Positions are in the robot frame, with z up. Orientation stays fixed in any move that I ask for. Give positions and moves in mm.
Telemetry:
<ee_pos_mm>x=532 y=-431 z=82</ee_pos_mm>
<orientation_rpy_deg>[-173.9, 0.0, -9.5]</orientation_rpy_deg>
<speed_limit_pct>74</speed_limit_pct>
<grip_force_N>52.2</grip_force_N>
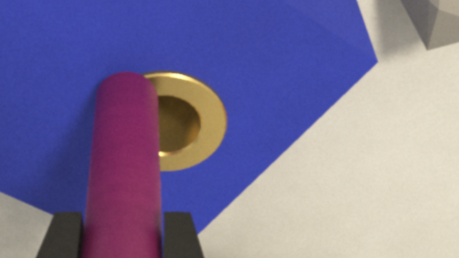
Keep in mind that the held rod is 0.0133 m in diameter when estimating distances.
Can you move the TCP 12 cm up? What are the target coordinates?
x=532 y=-431 z=202
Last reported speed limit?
74%
